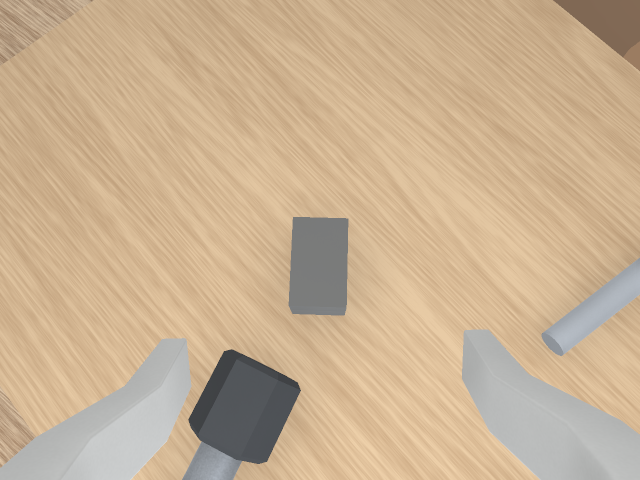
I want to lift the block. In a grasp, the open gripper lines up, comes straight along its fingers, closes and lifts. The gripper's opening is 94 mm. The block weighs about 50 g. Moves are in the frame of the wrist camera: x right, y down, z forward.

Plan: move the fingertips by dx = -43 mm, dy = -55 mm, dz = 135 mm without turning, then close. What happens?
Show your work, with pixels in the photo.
Open fingertips: (174, 218) and (330, 214)
Their height above the table: 19 mm
Way in: a finger hits the block at (333, 239).
Answer: A finger hits the block on the way in.

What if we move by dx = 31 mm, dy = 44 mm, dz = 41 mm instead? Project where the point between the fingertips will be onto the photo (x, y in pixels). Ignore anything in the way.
(397, 442)
